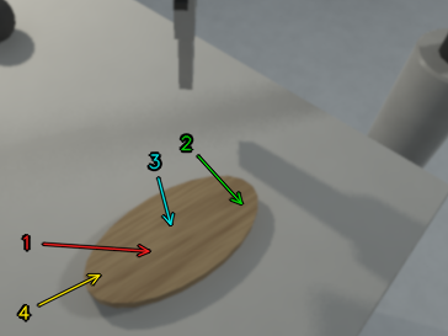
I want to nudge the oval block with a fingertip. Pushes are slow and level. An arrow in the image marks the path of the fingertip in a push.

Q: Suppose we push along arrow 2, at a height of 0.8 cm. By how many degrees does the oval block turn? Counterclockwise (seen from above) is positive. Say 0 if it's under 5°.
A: -27
